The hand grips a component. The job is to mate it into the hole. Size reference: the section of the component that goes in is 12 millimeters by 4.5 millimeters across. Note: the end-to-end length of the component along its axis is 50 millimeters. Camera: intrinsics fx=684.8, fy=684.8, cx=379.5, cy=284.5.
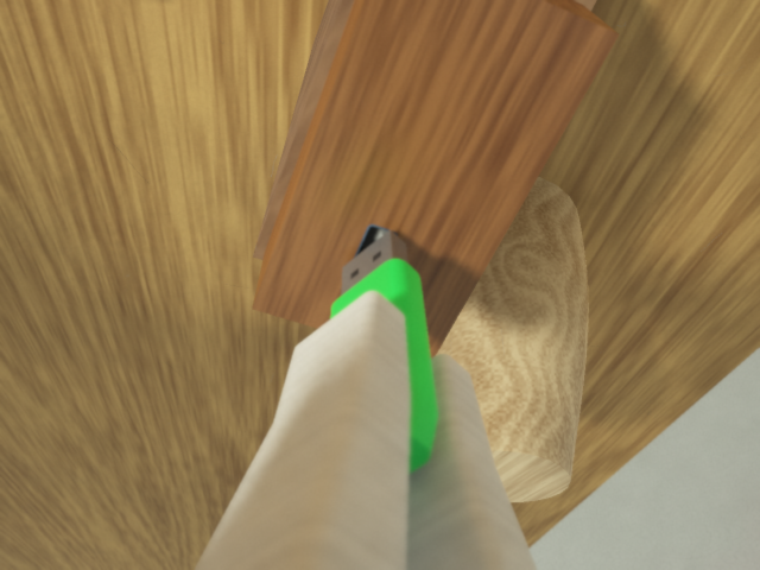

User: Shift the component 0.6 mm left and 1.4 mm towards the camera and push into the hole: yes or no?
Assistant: No. That move goes the wrong way. Turn the component 26.1 deg counterclockwise, as seen from its rear end. Move the component 0.6 mm left and 1.4 mm away from the camera. Then guide it straight in.
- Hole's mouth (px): (371, 257)
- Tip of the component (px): (373, 256)
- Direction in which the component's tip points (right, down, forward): [-0.02, -0.56, 0.83]
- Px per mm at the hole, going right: 5.4
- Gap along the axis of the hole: 1.8 mm
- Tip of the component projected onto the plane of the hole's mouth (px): (373, 251)
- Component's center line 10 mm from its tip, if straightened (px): (374, 286)
